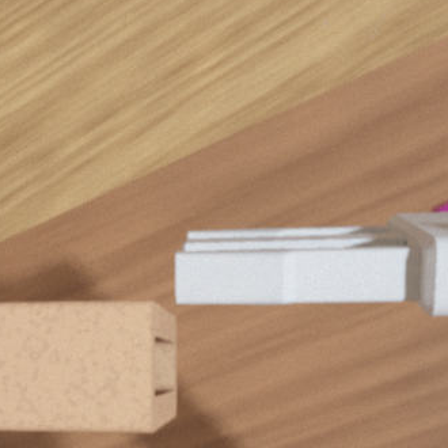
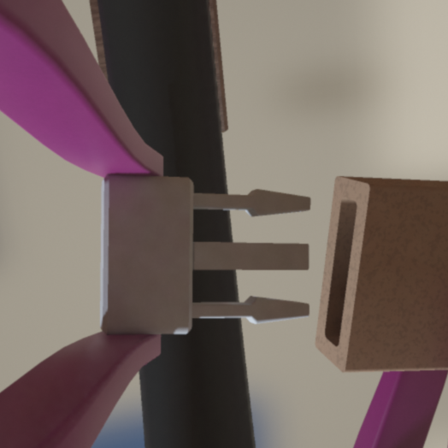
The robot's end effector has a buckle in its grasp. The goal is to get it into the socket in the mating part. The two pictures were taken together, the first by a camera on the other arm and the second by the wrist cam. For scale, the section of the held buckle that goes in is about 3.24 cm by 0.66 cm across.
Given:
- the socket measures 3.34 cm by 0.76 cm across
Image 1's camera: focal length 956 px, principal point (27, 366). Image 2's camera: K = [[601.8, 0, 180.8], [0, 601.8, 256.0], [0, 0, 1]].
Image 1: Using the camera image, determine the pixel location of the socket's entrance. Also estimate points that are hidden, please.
(165, 366)

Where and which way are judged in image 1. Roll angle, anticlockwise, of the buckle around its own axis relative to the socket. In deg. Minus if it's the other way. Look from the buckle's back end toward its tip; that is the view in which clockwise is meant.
+14

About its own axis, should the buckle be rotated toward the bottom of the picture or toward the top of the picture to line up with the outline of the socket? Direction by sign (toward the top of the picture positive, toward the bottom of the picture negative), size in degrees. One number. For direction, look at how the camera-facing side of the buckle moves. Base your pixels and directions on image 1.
+14

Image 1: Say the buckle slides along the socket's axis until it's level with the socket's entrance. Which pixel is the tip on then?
(165, 264)

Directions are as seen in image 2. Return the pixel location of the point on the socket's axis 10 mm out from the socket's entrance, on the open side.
(298, 272)

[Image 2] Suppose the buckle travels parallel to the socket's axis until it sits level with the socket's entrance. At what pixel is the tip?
(313, 257)

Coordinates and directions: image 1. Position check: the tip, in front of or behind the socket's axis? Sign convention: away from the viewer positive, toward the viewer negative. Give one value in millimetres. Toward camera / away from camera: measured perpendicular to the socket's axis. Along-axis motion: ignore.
+1

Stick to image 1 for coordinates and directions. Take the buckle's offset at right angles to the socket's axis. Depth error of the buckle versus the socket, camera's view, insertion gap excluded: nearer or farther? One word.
farther

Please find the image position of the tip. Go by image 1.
(183, 264)

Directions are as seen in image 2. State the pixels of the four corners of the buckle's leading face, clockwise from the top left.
(299, 199), (310, 196), (309, 317), (298, 314)

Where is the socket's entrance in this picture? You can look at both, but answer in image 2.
(339, 272)

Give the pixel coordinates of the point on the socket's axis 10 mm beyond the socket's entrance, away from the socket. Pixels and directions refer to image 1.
(237, 366)

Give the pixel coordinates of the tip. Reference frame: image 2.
(304, 256)

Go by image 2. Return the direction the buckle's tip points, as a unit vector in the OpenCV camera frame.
[0.98, 0.01, 0.21]

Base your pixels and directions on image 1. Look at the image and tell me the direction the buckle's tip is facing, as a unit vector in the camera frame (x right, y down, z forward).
[-0.97, 0.00, 0.23]
